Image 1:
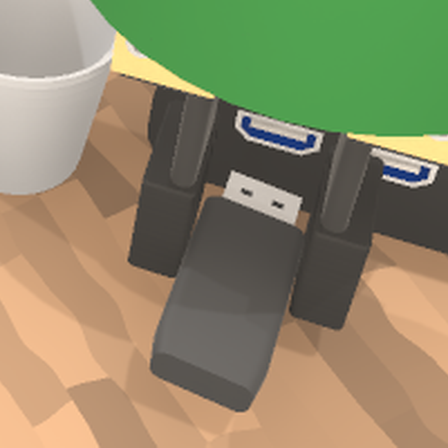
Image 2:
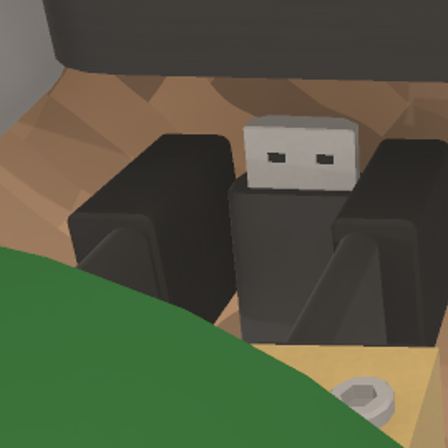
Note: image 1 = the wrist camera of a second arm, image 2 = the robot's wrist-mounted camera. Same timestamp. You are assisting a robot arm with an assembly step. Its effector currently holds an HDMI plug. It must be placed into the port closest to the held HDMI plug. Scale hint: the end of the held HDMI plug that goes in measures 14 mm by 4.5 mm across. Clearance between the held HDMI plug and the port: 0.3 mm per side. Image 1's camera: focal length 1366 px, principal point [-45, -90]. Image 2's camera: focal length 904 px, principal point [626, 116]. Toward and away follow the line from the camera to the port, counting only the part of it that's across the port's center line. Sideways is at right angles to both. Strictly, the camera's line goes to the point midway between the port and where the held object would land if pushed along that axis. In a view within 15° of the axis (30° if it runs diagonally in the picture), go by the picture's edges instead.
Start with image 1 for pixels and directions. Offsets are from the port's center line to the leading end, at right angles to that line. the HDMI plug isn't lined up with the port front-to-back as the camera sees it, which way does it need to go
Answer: forward, toward the camera
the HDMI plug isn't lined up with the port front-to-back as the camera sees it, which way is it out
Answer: back, away from the camera
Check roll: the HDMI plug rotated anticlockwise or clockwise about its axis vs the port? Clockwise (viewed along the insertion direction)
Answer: clockwise
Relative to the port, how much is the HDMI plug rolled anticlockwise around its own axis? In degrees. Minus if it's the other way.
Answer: -4
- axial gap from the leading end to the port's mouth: 12.0 mm
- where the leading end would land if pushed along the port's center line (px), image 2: [292, 35]
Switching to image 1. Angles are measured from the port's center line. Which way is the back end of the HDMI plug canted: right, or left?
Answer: It's canted left.
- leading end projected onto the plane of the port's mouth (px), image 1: [274, 148]
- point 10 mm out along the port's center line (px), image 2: [289, 119]
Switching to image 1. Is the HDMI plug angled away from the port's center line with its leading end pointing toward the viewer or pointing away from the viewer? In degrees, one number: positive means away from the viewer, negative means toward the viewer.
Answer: 1
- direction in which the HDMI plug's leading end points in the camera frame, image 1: [0.40, -0.53, 0.75]
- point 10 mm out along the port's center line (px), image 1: [268, 169]
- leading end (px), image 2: [303, 122]
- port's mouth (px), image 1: [277, 134]
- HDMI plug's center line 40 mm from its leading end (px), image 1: [211, 349]
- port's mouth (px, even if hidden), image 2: [280, 45]
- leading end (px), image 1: [264, 191]
